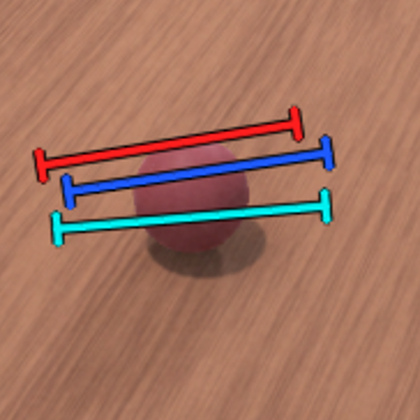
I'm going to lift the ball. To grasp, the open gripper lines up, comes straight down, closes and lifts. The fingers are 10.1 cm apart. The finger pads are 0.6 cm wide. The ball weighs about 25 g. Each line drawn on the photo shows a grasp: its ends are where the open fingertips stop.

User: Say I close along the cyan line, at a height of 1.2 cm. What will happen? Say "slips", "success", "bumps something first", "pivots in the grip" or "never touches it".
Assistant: success
